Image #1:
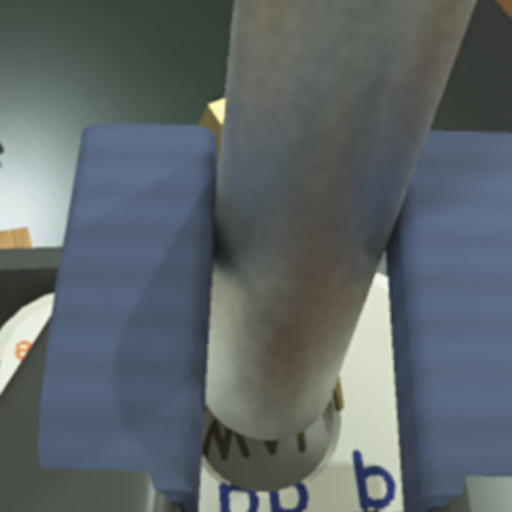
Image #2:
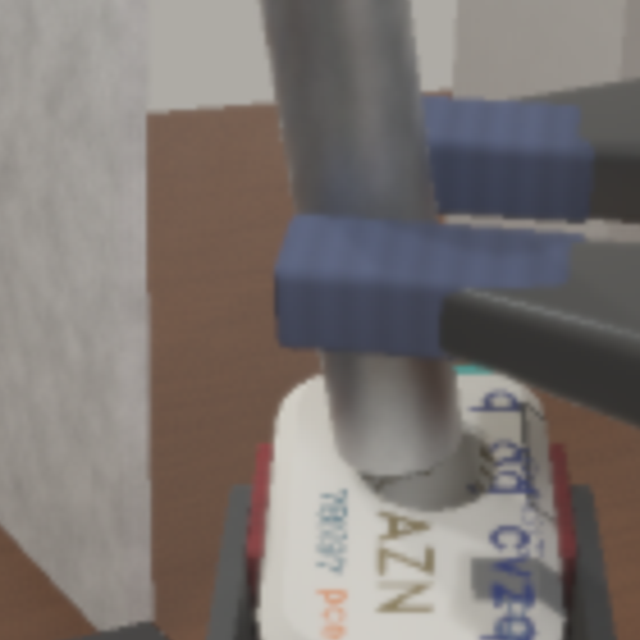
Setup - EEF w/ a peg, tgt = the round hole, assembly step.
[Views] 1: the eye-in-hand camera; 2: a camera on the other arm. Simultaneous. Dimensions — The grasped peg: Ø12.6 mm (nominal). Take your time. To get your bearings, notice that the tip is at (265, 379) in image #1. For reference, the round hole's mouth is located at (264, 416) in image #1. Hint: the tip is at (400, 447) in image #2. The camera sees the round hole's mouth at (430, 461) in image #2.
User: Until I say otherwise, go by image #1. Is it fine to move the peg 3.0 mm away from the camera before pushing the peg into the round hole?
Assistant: Not yet. That move goes the wrong way. Tilt the peg's tail end 4.7 degrees left and 7.5 degrees towards the camera, pivoting on its tip. Move the peg 3.0 mm towards the camera. Then push it straight in.
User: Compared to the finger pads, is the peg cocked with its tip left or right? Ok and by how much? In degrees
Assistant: 4.9 degrees left
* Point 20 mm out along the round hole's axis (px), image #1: (268, 337)
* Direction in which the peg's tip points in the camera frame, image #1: [-0.11, 0.66, 0.74]
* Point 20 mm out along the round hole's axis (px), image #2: (432, 295)
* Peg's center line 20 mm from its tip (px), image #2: (374, 268)
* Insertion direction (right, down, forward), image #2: [0.00, 0.75, 0.66]
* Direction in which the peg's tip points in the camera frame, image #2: [0.12, 0.81, 0.58]
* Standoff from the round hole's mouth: 1.6 mm
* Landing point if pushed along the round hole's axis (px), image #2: (400, 459)
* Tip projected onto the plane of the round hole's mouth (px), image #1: (265, 385)
